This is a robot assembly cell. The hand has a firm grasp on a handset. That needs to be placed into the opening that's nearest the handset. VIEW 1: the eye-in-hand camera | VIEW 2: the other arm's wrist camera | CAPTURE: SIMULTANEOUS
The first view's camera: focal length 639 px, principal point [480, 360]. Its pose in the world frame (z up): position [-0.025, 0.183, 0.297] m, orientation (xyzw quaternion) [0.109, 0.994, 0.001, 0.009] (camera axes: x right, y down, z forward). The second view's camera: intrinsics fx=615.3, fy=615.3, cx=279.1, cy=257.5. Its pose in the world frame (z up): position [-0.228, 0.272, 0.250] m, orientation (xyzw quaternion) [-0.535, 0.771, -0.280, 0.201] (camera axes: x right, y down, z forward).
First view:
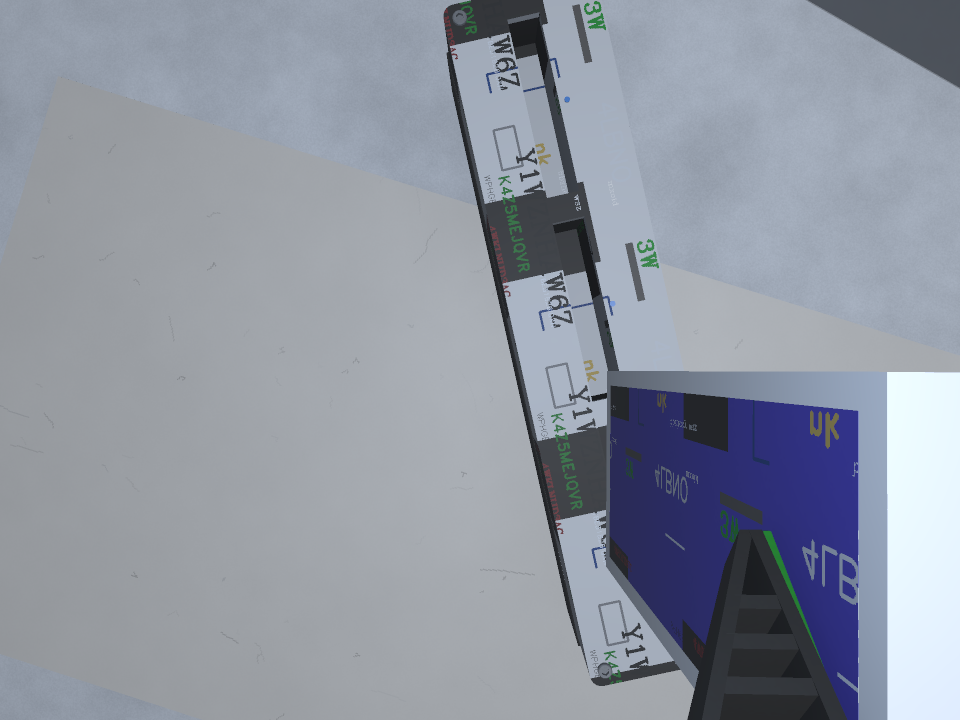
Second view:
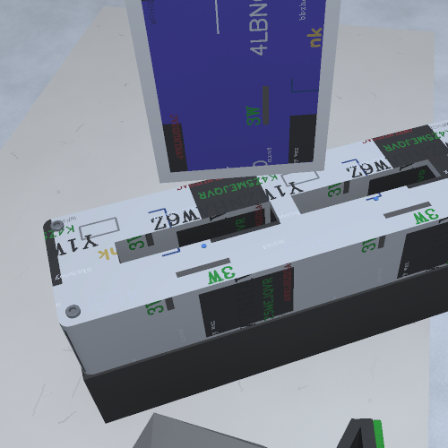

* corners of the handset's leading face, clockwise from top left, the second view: [159, 166], [320, 154], [324, 170], [159, 183]

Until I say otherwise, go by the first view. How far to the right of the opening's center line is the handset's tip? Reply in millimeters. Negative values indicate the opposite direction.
-9
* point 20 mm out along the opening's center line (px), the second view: [192, 194]
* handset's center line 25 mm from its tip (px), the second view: [239, 115]

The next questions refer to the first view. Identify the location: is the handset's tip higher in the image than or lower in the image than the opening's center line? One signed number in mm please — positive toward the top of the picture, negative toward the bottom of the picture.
19

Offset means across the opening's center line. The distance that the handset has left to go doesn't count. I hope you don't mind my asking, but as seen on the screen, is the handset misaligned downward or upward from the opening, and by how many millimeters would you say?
Upward, 19 mm
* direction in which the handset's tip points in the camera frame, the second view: [-0.02, 0.62, 0.79]
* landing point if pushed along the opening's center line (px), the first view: [607, 457]

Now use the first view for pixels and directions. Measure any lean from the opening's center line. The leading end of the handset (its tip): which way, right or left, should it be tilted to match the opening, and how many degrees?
Right, 2°

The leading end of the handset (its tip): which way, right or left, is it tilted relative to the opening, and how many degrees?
Left, 2°
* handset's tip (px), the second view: [241, 168]
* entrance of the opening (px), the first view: [633, 512]
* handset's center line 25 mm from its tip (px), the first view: [642, 482]
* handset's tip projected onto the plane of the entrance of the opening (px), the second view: [244, 209]
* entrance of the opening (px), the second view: [198, 231]
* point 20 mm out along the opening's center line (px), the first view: [647, 528]

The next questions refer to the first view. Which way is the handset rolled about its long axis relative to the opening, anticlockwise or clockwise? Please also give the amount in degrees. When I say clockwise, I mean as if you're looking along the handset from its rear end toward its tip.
13 degrees clockwise

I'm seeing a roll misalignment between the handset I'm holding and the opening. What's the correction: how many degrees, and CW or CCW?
13° CCW

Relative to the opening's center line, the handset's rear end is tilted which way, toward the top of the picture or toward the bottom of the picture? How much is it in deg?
1 degree up

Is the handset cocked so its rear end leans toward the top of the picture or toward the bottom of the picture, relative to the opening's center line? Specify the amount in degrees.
1 degree up
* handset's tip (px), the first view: [620, 468]

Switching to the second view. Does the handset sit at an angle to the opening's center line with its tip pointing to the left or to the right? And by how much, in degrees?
1 degree left
